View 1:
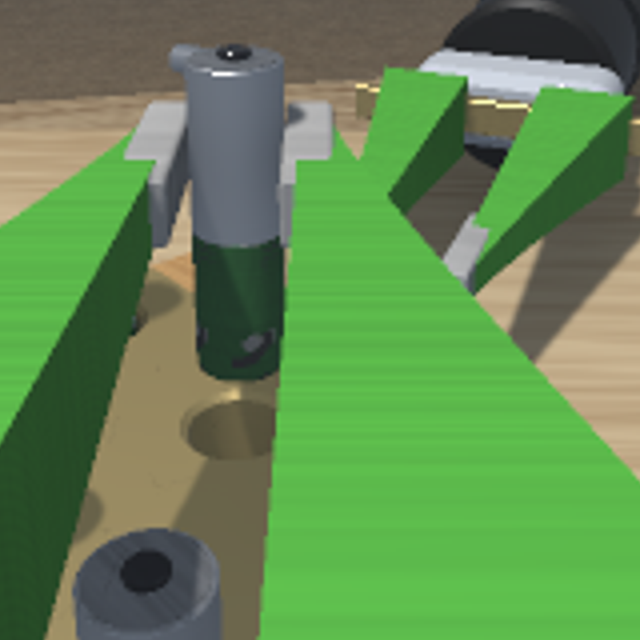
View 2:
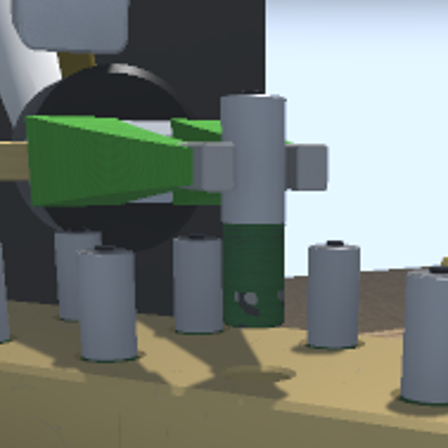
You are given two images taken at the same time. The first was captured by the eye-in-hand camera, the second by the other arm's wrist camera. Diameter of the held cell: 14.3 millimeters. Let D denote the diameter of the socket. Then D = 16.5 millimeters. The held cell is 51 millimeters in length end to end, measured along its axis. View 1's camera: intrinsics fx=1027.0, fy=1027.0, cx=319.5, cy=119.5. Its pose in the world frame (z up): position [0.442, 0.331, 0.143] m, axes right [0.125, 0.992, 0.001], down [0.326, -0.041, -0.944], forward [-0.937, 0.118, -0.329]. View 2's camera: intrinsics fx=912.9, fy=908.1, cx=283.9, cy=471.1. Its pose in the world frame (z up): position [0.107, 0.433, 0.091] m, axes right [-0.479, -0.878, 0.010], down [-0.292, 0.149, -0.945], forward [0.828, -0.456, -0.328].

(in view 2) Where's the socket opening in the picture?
(257, 373)
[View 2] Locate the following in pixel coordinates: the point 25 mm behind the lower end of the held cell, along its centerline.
(253, 214)
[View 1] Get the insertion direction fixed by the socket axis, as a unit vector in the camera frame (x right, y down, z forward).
[0.00, 0.94, 0.33]
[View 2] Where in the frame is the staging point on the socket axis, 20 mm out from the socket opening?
(257, 290)
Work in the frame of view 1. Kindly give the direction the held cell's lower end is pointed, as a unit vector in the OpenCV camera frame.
[0.00, 0.94, 0.33]
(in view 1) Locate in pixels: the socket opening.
(237, 423)
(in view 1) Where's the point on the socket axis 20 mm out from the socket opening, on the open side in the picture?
(234, 315)
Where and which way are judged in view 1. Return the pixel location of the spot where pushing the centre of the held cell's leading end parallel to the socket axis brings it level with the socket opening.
(244, 423)
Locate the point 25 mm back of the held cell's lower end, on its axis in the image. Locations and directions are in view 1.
(238, 216)
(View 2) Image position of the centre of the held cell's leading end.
(253, 324)
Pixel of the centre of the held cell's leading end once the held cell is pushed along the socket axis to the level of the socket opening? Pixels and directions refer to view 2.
(253, 374)
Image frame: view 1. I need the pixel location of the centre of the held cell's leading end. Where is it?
(242, 359)
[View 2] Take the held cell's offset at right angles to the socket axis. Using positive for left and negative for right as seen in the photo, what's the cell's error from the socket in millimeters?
+1.0 mm
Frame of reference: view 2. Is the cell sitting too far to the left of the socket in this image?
Yes
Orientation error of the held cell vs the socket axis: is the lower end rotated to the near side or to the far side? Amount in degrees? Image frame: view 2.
0°
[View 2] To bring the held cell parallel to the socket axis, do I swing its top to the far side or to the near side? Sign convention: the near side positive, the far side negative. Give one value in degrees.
0
